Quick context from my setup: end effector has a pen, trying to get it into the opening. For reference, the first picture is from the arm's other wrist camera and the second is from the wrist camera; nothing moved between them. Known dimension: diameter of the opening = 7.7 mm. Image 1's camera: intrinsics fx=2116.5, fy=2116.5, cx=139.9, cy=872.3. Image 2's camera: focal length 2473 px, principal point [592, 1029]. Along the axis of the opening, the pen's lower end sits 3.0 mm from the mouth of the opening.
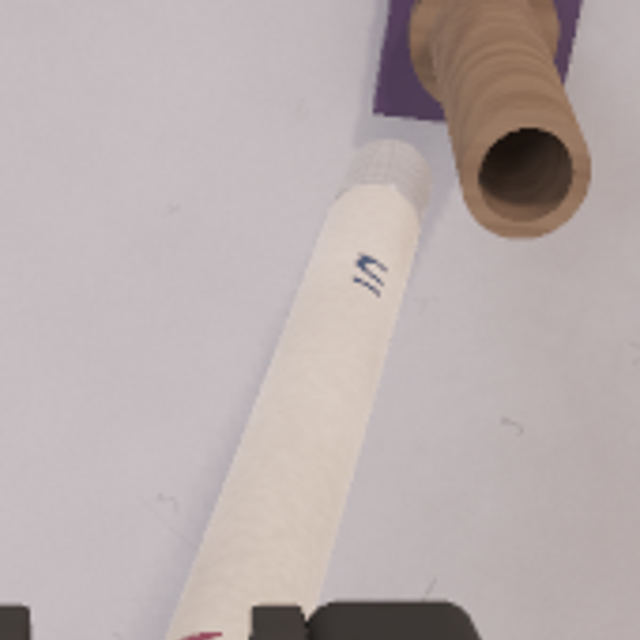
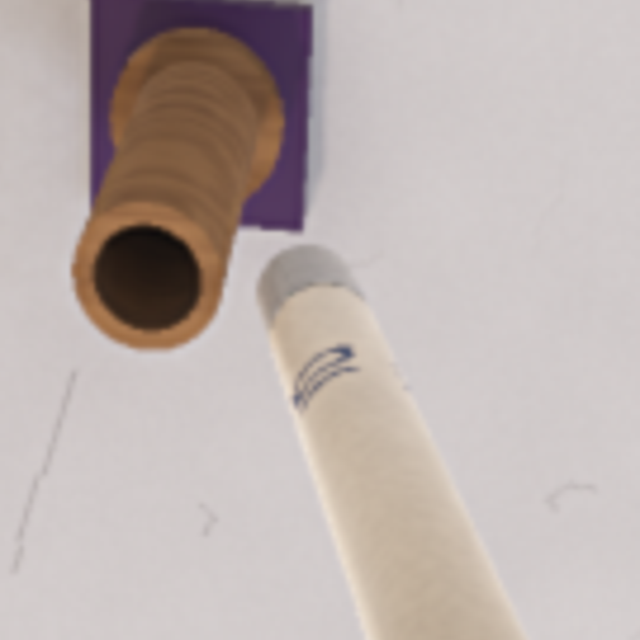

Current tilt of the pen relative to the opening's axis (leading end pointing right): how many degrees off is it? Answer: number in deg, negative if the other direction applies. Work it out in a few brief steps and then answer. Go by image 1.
Leading end at [388, 180]
50 mm back along its center line: [301, 445]
If it were straight, that would be at [420, 426]
The difference has a component of 120.7 px left
At about 16.37 px/mm, that's 120.7 / 16.37 = 7.4 mm
Its back end leans asin(7.4 / 50) = 9° that way, so its leading end points right
Answer: 9

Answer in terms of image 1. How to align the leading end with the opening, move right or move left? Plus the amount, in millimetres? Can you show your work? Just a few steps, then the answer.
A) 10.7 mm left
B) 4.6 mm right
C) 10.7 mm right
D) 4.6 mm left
Leading end at [388, 180], opening at [525, 175]
Gap along the axis ≈ 3.0 mm
Pushed straight in, it lands at [387, 169]
Its miss has a component of 134.2 px left
Scale that way ≈ 12.55 px/mm
Offset = 134.2 / 12.55 = 10.7 mm
Answer: C

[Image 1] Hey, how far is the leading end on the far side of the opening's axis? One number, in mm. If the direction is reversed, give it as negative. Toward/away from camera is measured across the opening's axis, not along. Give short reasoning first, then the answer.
Image 1: leading end at [388, 180], opening at [525, 175]
Image 2: leading end at [306, 293], opening at [147, 278]
Let g be the gap along the axis, d the offset away from image 1's camera, and s the offset to the right in image 1
s ≈ -10.7 mm
In image 1 it looks -3.5 mm out along the axis: 0.3 g + 0.95 d + 0.09 s = -3.5
In image 2 it looks -2.9 mm out along the axis: 0.3 g - 0.74 d + 0.61 s = -2.9
Solving: g = 3.1 mm, d = -3.6 mm
Answer: -3.6
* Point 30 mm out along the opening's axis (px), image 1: [565, 304]
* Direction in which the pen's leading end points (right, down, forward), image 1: [0.20, -0.59, 0.79]
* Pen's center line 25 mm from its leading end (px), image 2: [348, 398]
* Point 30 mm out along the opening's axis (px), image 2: [101, 422]
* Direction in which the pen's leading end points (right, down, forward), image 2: [-0.20, -0.51, 0.84]
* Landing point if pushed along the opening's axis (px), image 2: [308, 280]
